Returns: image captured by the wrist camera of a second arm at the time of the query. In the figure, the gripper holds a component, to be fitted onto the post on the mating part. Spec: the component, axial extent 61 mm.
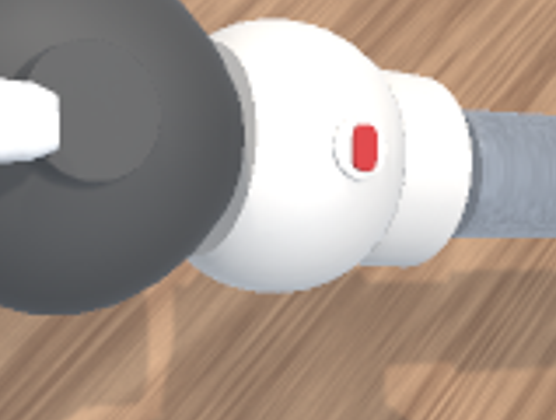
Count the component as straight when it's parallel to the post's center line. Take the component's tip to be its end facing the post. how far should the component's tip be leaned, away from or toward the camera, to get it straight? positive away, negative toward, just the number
-9°
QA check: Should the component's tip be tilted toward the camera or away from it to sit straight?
The tip should be tilted 9° toward the camera.
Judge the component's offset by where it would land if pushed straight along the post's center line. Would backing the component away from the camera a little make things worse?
No
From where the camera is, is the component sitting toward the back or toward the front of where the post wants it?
front
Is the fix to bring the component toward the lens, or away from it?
Away from the lens, 2.5 mm.
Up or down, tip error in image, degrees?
Down 4°
